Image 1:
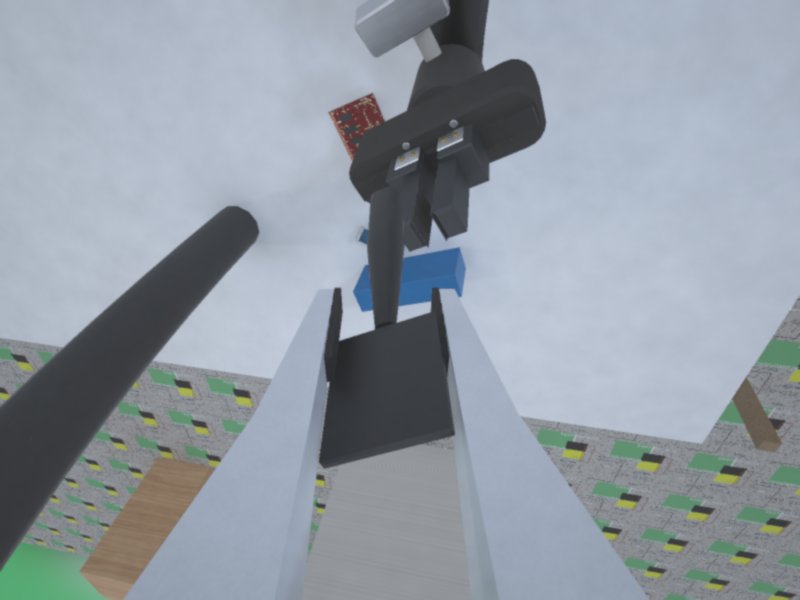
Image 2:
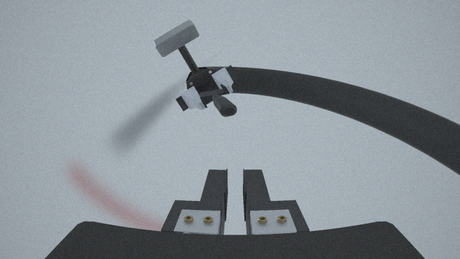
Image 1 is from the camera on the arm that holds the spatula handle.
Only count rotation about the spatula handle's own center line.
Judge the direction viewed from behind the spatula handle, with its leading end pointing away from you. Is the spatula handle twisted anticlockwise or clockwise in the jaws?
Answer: Anticlockwise
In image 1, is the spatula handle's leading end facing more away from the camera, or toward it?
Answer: Away
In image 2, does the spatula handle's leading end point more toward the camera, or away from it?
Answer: Toward
